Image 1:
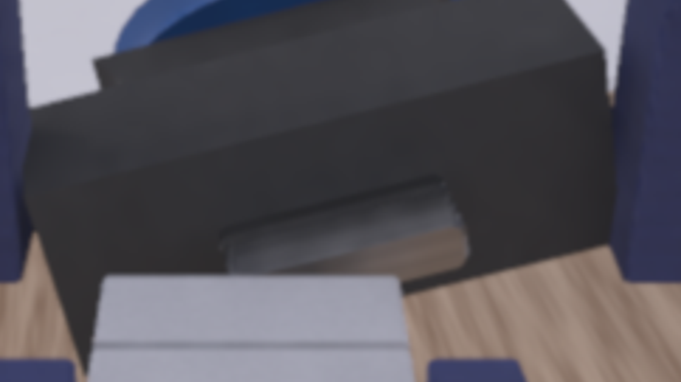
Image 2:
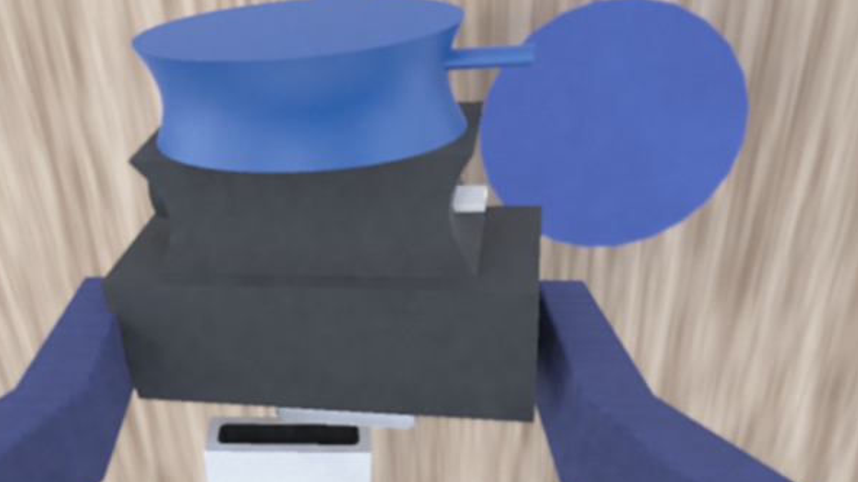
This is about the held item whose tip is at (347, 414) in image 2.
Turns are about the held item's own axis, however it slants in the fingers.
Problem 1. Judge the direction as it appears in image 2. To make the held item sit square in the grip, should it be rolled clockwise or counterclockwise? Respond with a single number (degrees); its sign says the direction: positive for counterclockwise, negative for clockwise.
12
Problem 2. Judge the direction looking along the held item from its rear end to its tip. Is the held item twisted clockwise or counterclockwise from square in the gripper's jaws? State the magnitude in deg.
Clockwise, 12 degrees
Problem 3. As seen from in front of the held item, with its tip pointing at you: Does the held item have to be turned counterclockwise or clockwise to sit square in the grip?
Clockwise
